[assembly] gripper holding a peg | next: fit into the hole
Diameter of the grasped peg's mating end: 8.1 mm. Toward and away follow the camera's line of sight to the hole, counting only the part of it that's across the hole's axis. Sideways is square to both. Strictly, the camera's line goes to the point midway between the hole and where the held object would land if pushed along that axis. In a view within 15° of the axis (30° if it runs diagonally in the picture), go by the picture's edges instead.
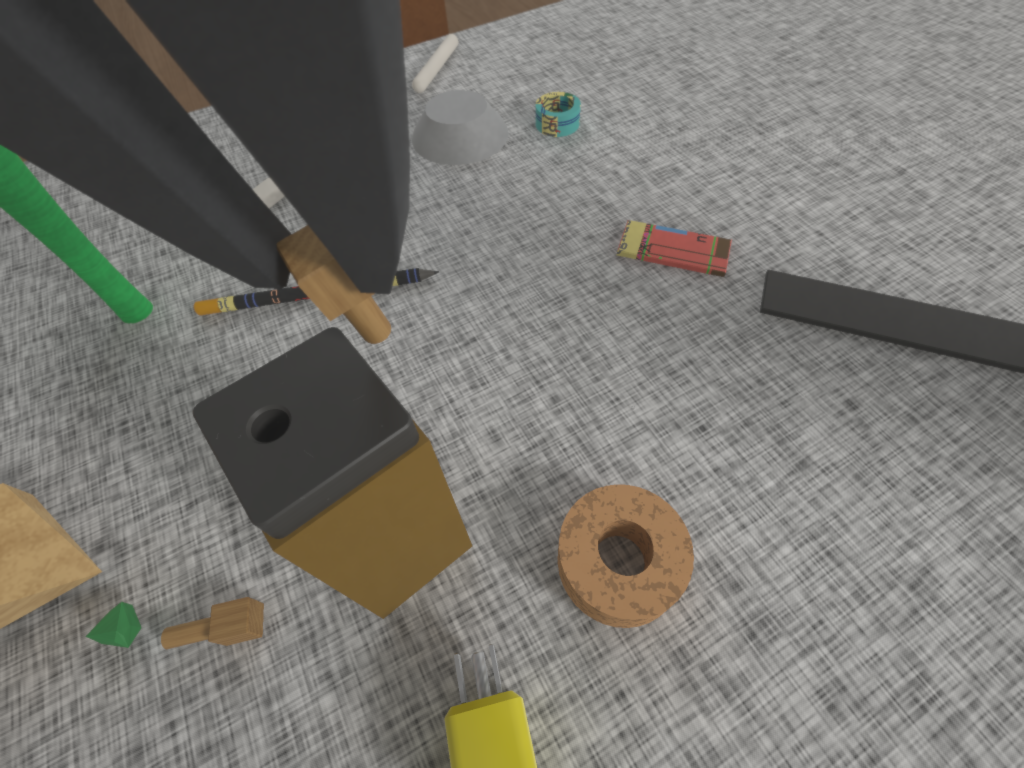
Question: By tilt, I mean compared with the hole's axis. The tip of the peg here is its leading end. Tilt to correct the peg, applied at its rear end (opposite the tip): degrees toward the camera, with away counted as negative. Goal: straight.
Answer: -3°
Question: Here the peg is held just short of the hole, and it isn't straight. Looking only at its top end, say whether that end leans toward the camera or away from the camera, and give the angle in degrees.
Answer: Toward the camera, 3°
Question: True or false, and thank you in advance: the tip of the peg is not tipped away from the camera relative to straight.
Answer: False
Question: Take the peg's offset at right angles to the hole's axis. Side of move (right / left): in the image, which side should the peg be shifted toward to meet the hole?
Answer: Left
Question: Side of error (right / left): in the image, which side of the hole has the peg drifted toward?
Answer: Right
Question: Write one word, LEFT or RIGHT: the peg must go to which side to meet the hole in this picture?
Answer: LEFT
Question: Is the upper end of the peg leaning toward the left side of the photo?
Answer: Yes
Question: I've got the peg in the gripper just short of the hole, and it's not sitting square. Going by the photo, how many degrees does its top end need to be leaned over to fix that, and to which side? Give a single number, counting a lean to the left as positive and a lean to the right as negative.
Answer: -9°
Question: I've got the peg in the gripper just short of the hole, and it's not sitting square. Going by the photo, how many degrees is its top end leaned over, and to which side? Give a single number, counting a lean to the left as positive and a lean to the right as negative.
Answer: 9°
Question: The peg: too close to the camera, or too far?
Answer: Too far
